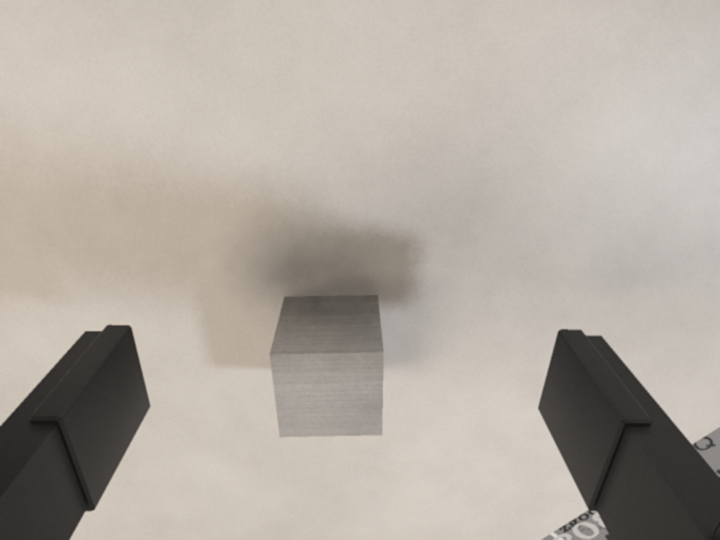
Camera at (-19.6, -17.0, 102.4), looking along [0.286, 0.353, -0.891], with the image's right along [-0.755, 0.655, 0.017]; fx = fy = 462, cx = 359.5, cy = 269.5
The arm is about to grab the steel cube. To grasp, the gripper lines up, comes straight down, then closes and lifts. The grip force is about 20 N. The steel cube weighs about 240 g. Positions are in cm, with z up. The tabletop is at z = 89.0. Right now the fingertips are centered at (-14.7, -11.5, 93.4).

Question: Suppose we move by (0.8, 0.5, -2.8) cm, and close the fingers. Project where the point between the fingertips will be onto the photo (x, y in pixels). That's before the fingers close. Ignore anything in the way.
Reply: (340, 332)

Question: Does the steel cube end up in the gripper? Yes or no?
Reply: Yes

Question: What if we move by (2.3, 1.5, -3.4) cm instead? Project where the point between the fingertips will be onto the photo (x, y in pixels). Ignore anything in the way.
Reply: (325, 367)

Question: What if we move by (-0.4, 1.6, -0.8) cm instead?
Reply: (397, 378)

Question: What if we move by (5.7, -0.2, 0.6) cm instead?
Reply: (184, 491)
